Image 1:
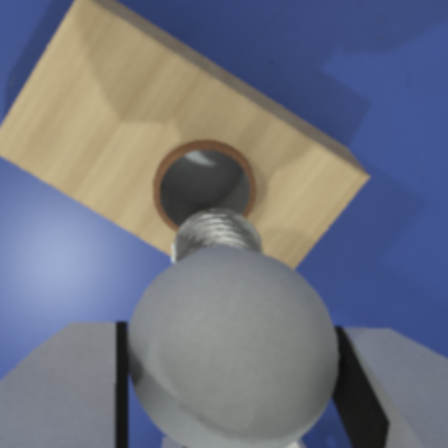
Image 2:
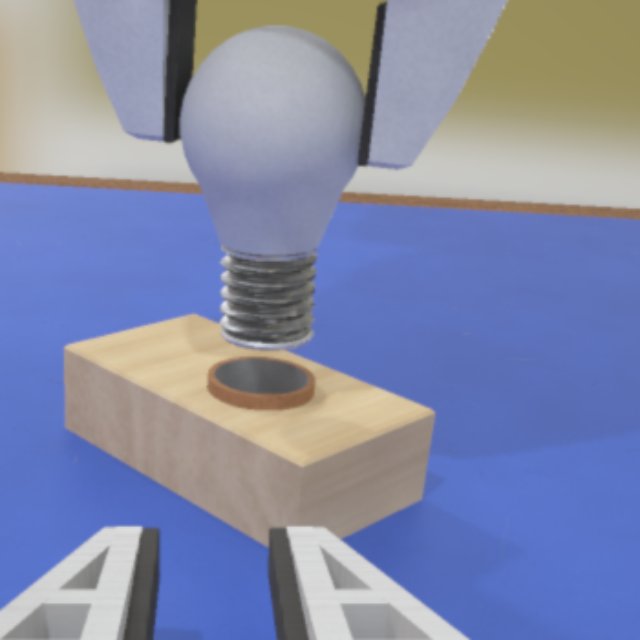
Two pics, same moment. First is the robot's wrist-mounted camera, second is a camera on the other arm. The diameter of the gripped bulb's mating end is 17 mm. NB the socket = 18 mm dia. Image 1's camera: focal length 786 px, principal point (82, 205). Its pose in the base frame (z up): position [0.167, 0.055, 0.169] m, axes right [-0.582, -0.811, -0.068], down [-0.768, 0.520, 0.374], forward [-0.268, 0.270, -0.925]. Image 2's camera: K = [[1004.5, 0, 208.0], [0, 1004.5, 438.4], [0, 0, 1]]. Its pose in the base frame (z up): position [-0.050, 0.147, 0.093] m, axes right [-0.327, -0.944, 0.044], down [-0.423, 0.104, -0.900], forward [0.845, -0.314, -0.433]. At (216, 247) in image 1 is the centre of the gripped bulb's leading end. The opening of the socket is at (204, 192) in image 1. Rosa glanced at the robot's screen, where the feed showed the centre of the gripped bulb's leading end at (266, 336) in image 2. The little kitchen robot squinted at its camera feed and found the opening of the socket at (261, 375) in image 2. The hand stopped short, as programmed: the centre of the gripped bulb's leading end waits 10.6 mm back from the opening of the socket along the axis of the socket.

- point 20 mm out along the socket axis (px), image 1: (213, 233)
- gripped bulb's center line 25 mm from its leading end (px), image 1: (224, 313)
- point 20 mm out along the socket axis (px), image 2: (269, 273)
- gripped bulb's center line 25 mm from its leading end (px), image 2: (271, 195)
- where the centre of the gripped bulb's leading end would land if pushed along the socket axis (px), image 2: (262, 390)
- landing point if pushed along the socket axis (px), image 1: (211, 225)
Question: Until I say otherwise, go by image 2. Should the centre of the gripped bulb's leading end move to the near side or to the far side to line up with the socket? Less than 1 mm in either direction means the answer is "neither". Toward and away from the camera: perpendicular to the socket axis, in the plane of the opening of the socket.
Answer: far side
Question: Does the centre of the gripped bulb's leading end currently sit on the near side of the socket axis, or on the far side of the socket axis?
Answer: near side
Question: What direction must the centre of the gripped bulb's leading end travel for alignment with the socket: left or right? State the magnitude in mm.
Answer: 0 mm
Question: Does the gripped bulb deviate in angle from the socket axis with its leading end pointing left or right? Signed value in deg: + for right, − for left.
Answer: 2.0
